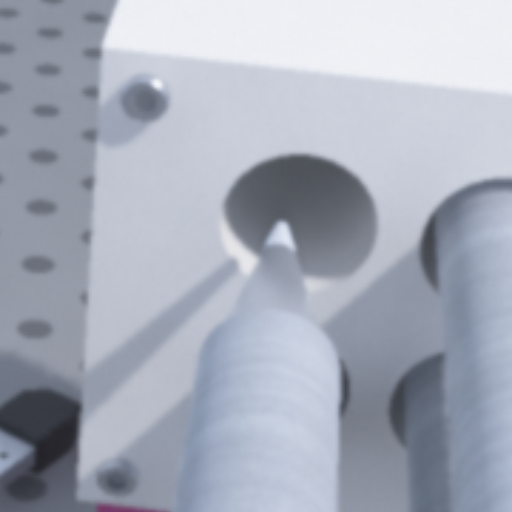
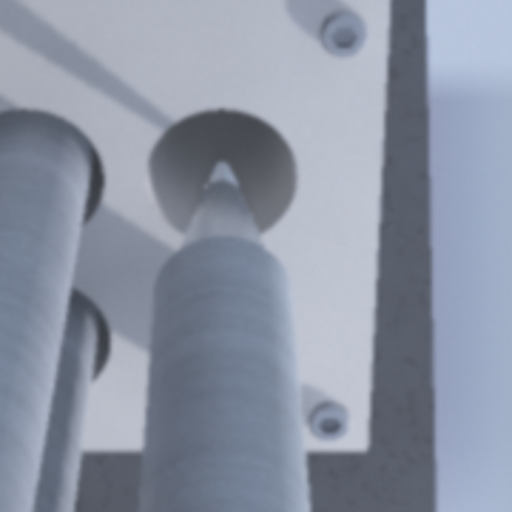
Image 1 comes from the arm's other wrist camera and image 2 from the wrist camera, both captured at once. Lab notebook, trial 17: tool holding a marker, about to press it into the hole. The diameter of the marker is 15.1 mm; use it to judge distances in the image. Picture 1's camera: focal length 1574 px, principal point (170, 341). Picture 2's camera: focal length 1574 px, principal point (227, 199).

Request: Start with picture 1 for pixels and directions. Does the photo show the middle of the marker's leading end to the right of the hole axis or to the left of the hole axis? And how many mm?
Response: 2.1 mm left
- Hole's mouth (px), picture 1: (298, 224)
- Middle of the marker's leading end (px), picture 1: (281, 227)
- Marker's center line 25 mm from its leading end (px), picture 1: (270, 338)
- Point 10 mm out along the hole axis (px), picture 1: (295, 266)
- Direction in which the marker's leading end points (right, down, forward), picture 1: [0.10, -0.54, 0.84]
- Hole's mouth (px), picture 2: (221, 177)
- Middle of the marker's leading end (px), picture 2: (222, 167)
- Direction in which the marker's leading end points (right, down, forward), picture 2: [-0.01, -0.46, 0.89]
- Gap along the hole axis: 1.3 mm
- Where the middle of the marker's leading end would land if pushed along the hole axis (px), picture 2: (222, 162)
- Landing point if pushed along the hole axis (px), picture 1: (281, 222)
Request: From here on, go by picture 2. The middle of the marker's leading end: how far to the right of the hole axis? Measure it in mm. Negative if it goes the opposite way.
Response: 0.0
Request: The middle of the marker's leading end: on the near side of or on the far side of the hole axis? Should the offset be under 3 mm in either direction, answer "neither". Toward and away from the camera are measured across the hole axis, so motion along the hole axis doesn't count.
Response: neither
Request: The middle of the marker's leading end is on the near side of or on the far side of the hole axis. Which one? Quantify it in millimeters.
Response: 2.1 mm to the near side
